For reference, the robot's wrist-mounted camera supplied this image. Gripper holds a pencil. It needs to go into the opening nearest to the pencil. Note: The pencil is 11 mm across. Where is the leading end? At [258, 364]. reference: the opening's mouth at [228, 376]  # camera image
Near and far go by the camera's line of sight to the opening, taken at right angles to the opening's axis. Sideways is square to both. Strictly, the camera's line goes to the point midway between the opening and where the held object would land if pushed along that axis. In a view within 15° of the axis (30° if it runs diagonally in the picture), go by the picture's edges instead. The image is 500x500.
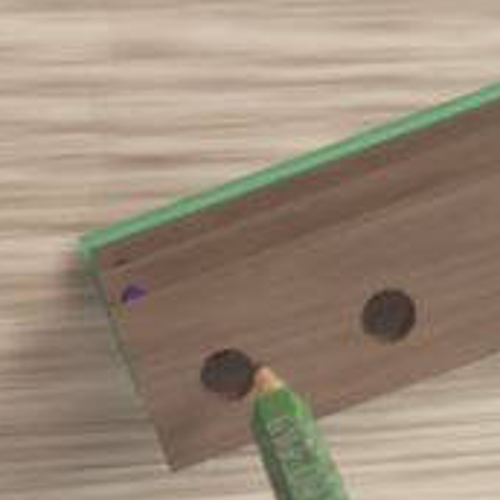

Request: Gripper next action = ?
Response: Swing the pencil's rear end 3 degrees right, pivoting on its leading end. Shift the pencil 6.4 mm left and 2.5 mm away from the camera. Then push it straight in.
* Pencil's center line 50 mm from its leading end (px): [303, 478]
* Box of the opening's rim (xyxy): [200, 349, 255, 403]
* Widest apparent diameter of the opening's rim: 57 px
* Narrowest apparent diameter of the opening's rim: 53 px
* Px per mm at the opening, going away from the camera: 4.7
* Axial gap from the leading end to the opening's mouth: 8.1 mm
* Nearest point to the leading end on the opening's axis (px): [235, 391]
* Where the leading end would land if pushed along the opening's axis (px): [250, 350]
